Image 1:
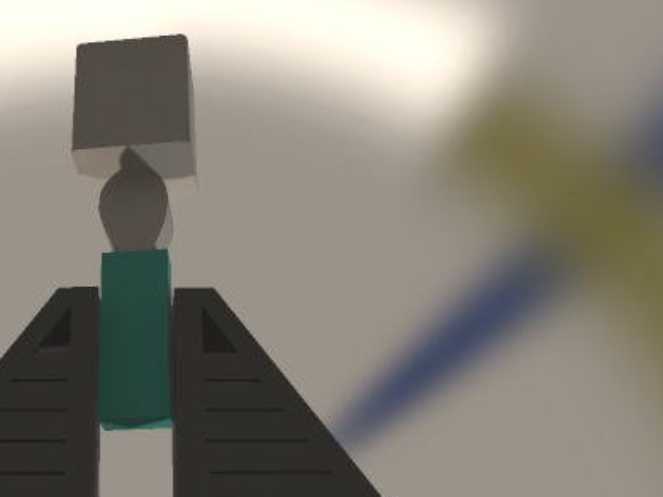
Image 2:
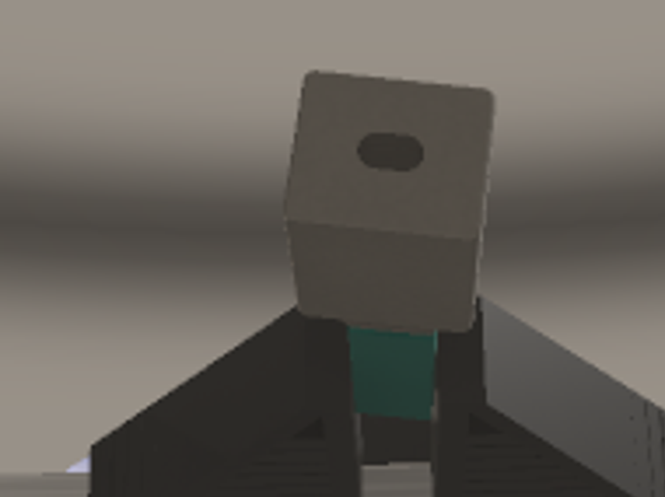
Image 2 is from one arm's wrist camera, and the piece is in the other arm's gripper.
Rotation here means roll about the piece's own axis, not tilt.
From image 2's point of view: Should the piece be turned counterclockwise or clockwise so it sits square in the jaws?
Counterclockwise
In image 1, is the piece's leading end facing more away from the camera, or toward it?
Away
